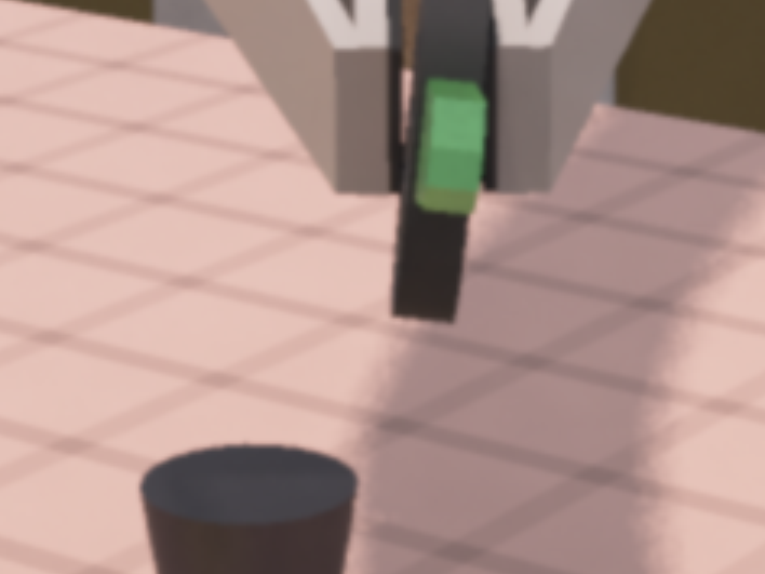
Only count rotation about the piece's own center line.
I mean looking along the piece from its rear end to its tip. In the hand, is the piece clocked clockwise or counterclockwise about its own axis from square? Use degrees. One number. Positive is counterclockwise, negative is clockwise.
+7
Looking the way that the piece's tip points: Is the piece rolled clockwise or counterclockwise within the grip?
counterclockwise
